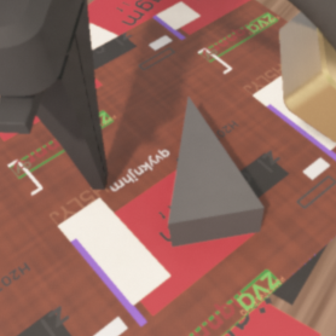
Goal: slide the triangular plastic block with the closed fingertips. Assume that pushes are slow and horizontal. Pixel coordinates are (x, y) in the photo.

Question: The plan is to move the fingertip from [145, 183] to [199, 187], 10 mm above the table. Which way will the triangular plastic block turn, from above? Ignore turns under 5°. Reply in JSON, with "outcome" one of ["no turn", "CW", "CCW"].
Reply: {"outcome": "no turn"}

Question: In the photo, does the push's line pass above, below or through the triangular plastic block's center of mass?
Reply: Through it
